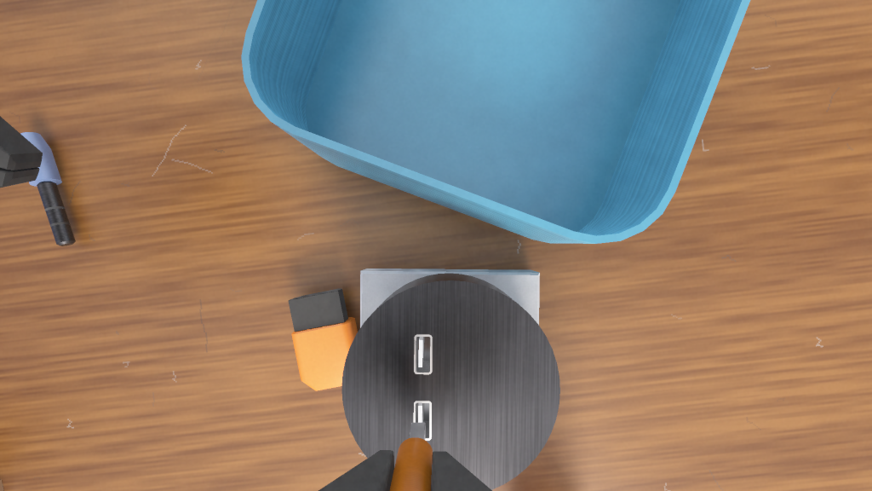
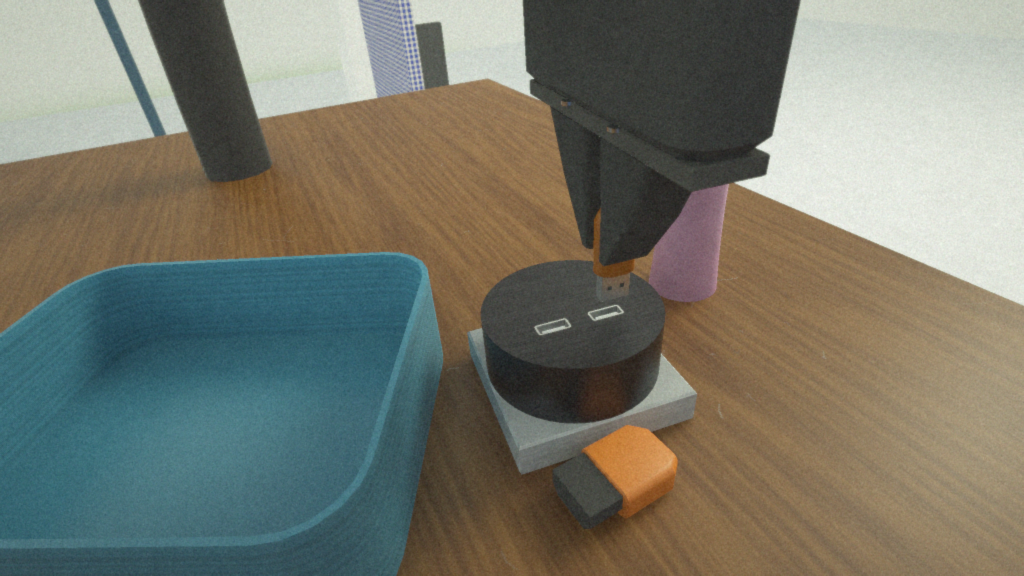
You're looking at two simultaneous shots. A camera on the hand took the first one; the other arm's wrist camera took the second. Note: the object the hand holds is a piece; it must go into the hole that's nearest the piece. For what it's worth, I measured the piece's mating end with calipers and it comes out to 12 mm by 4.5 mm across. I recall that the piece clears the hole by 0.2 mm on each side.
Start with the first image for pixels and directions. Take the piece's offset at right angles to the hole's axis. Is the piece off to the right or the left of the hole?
It's off to the left.
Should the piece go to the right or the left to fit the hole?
It should go to the right.
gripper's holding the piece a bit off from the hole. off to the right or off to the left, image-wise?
to the left
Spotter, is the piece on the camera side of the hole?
No
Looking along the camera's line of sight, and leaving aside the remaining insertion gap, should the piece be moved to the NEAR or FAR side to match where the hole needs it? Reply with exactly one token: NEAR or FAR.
NEAR
